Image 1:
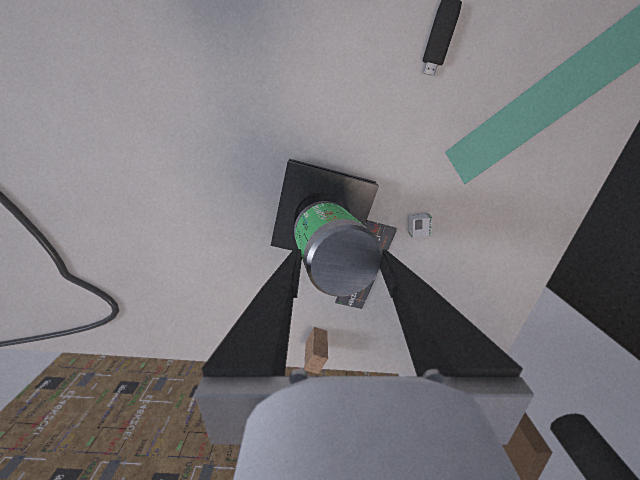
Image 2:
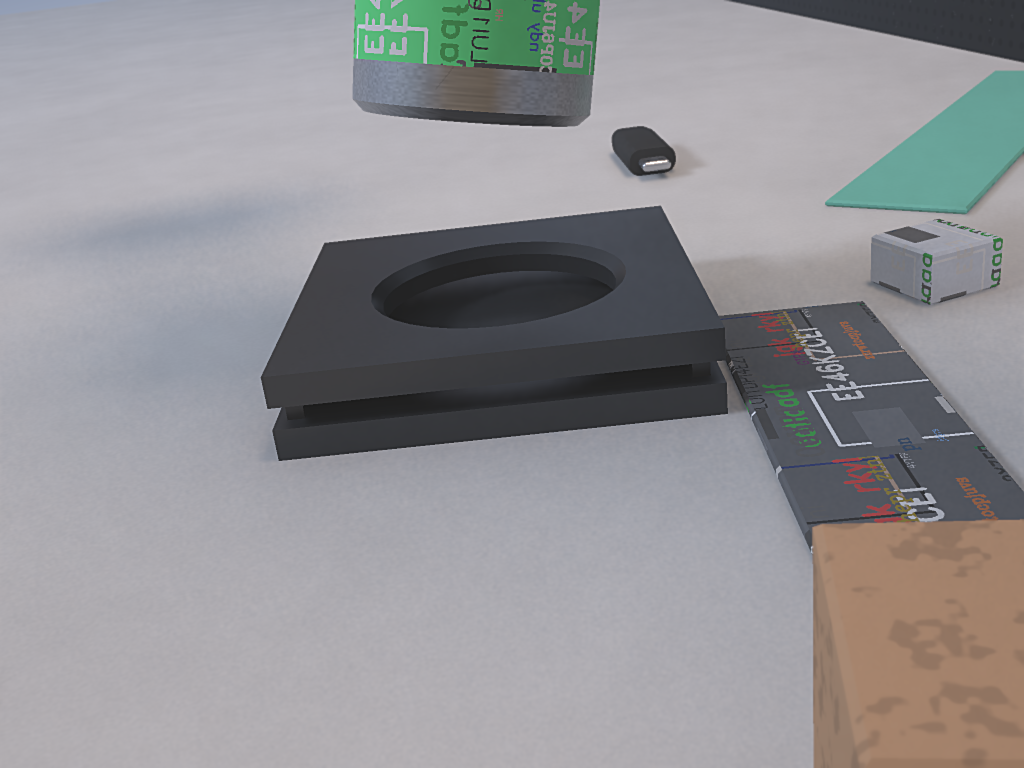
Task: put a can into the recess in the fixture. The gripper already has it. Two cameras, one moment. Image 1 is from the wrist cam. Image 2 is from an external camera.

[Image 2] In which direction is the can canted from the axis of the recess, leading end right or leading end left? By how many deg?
Left, 11°
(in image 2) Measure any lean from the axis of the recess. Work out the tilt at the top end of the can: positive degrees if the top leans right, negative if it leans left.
+11°
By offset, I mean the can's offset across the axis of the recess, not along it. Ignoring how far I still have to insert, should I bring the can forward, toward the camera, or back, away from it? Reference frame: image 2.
I should bring it forward.
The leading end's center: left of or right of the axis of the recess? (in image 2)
Left
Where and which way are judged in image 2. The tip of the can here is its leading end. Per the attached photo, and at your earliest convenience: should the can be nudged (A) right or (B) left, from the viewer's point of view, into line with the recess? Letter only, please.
A
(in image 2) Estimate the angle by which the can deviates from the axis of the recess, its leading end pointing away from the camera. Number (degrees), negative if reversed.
-8
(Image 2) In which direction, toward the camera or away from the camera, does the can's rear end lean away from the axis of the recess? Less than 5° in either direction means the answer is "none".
Away
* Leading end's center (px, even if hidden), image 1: [322, 229]
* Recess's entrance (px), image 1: [322, 220]
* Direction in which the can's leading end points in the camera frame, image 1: [-0.21, -0.35, 0.91]
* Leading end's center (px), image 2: [471, 117]
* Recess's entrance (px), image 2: [498, 280]
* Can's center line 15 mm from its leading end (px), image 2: [476, 31]
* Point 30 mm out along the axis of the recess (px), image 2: [478, 122]
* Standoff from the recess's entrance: 30 mm
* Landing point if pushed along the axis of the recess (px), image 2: [490, 273]
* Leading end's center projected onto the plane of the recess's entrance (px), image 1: [322, 214]
